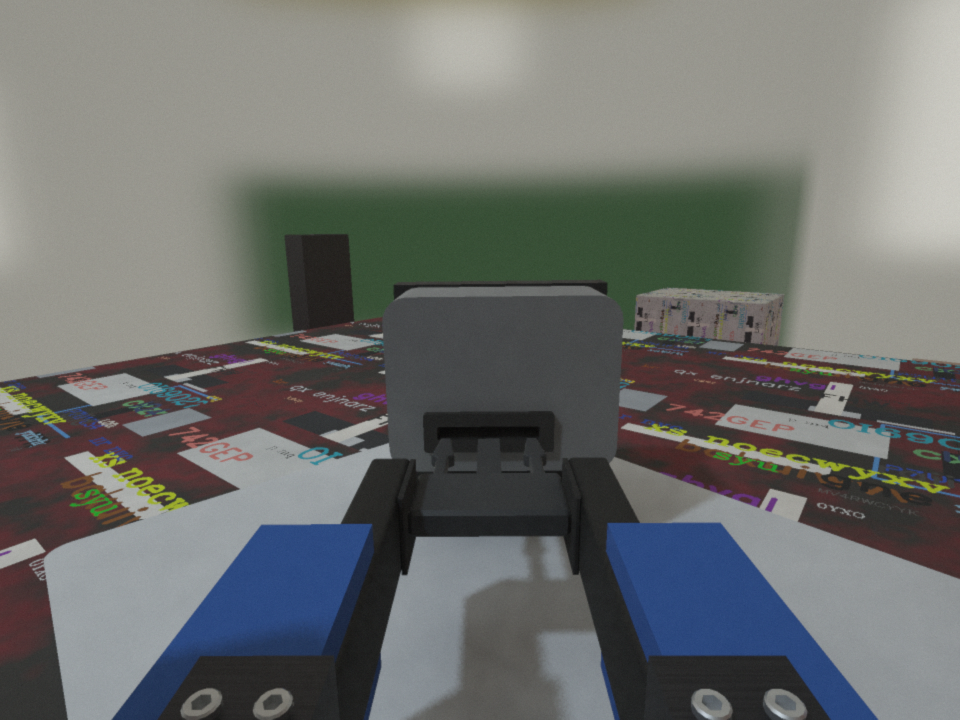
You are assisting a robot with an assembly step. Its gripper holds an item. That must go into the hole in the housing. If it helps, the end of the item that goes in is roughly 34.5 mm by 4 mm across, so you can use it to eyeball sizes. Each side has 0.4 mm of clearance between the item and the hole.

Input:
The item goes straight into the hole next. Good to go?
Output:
Yes. It's lined up and straight, so push it straight in.
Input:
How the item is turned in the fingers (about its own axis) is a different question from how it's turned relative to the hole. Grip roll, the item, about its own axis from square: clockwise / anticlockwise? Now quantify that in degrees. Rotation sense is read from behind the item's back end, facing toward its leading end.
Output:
0.0 deg
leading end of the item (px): (488, 444)
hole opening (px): (488, 433)
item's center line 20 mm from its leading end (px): (489, 471)
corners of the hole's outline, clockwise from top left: (436, 427), (540, 426), (540, 439), (437, 440)
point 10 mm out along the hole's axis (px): (488, 444)
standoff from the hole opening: 9 mm
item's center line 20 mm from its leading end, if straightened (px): (489, 471)
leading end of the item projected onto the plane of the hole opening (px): (488, 433)
